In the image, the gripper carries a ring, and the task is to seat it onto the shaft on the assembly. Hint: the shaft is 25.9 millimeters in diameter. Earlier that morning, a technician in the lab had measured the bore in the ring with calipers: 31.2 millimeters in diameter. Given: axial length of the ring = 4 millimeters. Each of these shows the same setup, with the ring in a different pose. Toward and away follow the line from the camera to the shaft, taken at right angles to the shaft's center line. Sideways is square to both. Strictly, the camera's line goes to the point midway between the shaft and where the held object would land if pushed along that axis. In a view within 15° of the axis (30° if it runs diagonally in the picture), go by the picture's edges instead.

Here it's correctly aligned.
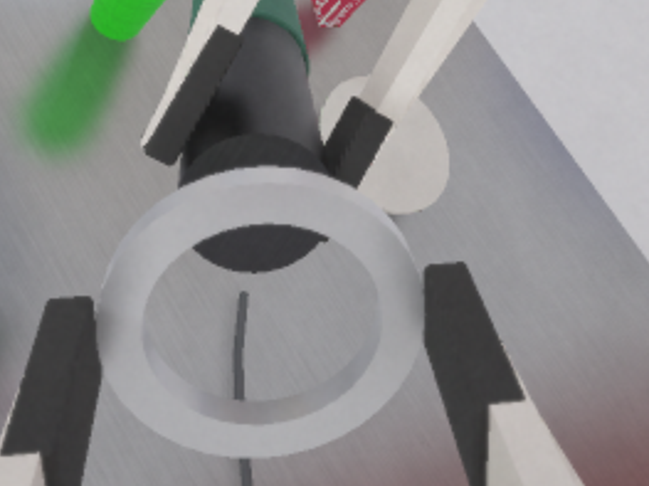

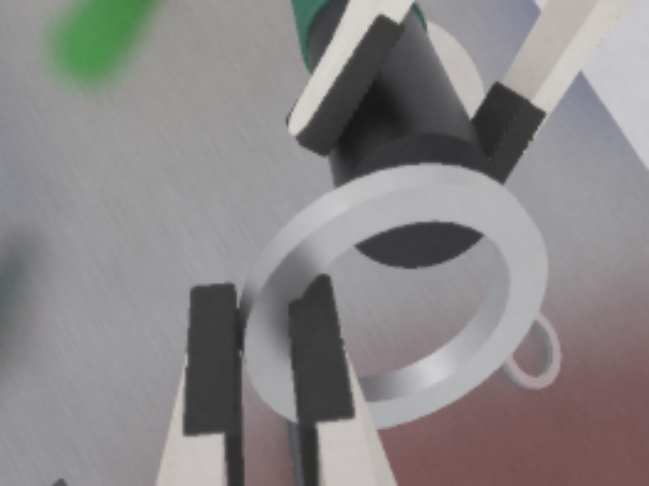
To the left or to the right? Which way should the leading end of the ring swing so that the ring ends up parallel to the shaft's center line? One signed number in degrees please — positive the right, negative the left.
9.2
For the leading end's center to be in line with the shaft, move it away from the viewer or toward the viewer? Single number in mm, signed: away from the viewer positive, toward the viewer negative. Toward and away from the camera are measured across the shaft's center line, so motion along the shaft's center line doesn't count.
2.6
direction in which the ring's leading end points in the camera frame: [-0.29, -0.44, 0.85]

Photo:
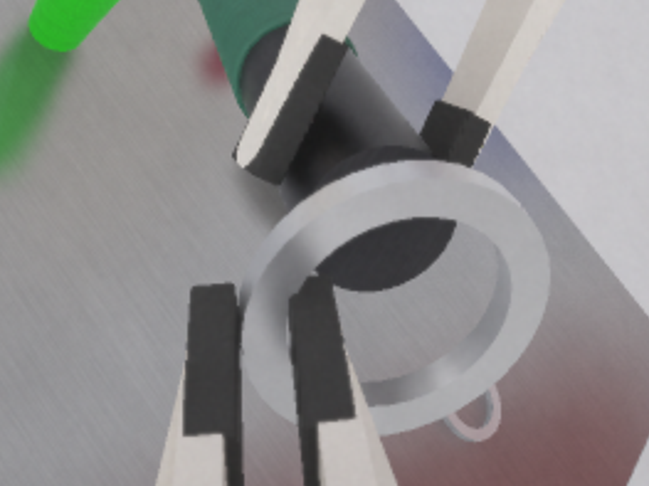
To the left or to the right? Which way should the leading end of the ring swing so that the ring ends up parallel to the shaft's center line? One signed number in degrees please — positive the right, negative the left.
-2.1
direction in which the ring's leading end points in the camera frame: [-0.25, -0.39, 0.89]

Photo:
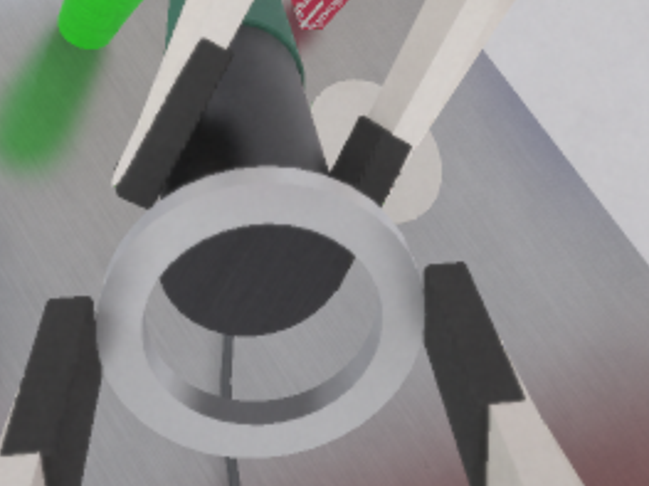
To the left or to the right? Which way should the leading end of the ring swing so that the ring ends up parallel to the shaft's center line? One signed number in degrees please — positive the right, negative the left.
-2.1
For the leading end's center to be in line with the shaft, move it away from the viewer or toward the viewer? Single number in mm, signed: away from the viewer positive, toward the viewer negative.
-6.6
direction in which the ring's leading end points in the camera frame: [-0.11, -0.32, 0.94]

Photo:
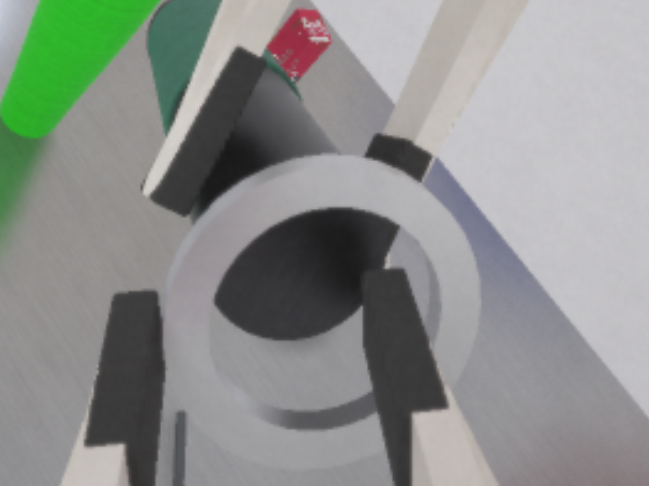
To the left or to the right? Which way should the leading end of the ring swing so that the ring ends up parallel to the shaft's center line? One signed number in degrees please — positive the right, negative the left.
0.0
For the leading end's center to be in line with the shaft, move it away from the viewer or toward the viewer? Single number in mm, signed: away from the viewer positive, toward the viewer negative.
-6.9
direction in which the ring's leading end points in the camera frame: [-0.23, -0.17, 0.96]

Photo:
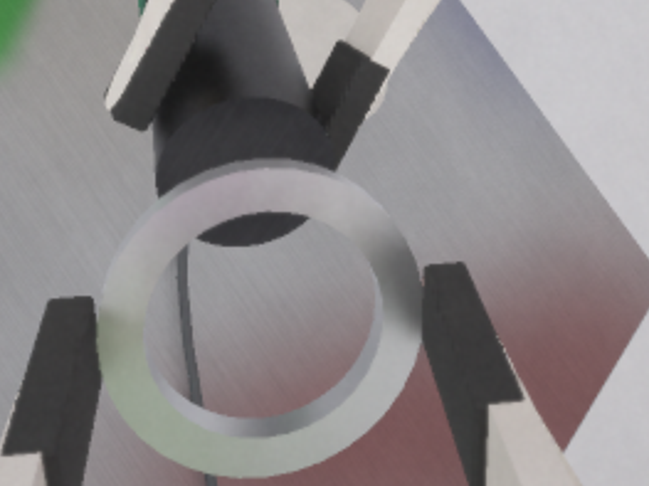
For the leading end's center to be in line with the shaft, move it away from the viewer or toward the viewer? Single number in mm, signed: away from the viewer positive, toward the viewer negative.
-11.5
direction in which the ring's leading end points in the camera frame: [-0.19, -0.15, 0.97]

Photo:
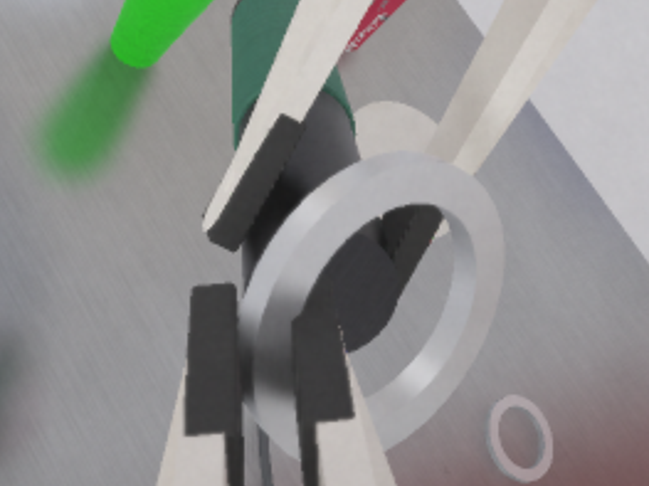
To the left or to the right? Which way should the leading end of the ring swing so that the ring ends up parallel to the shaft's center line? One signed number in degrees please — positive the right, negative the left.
29.5
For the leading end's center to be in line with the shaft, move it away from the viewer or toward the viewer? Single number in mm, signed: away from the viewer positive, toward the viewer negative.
14.2
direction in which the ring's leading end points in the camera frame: [-0.59, -0.22, 0.78]

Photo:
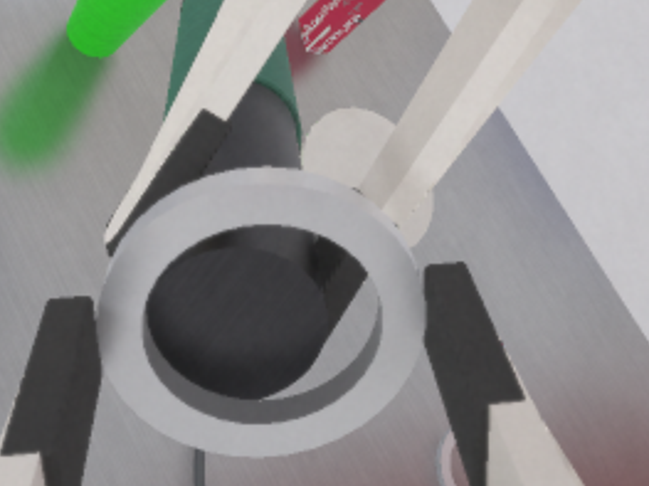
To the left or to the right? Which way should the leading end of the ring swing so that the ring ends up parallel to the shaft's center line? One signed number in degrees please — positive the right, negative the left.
-1.7
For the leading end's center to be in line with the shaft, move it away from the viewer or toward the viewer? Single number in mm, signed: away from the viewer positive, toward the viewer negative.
4.9
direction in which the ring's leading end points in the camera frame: [-0.08, -0.33, 0.94]
